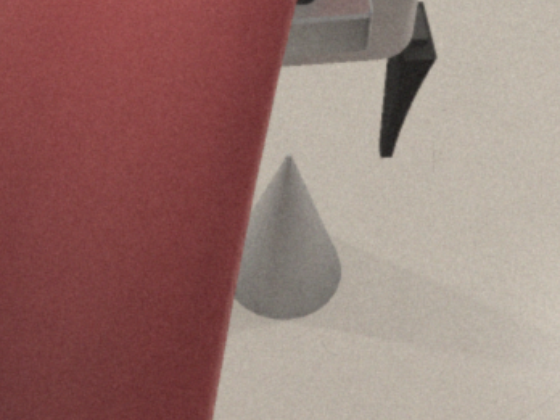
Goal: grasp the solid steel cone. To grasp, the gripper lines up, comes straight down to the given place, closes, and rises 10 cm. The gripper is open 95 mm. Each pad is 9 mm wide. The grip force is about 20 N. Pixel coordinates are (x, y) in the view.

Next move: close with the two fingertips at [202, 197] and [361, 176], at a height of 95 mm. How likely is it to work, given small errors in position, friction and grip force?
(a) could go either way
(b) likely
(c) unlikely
a
